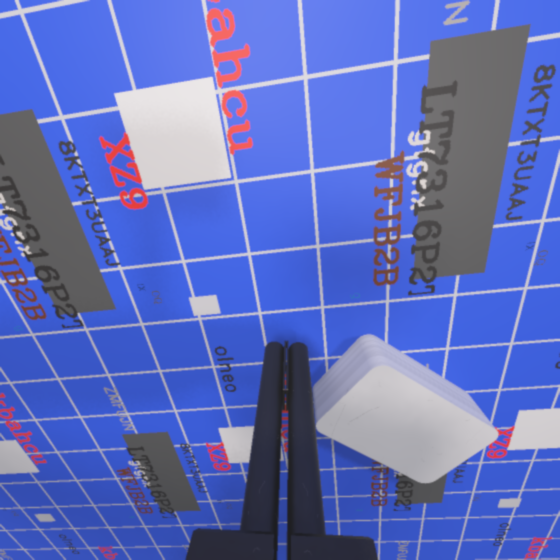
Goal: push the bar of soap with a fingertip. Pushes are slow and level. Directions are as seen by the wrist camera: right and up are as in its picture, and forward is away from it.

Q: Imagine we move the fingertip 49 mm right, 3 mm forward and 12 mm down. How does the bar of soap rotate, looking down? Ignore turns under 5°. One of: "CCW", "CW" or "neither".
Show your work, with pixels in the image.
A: The push goes from (286, 349) to (370, 368).
In the image, it goes mostly right.
The center of mass is at (397, 411).
The push's line passes above the center of mass.
Pushing right, above the center of mass, turns it clockwise.
Answer: CW

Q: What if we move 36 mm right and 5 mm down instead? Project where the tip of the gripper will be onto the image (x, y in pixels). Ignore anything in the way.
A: (351, 358)

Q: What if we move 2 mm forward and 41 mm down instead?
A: (286, 421)
